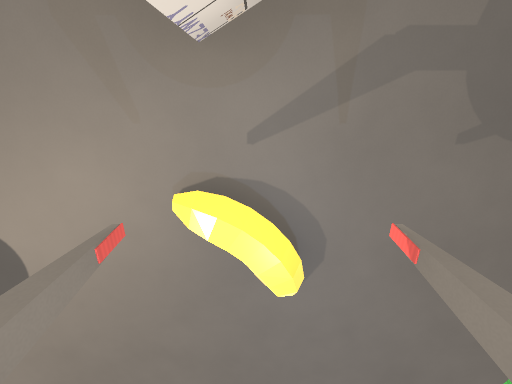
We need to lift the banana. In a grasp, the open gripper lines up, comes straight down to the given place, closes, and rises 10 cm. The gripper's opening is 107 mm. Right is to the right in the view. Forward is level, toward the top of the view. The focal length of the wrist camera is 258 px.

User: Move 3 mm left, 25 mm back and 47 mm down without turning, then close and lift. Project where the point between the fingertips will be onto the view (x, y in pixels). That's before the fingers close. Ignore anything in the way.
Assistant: [252, 226]

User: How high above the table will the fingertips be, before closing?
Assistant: 10 mm

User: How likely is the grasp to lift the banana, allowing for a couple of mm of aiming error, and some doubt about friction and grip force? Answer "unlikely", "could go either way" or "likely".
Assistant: likely
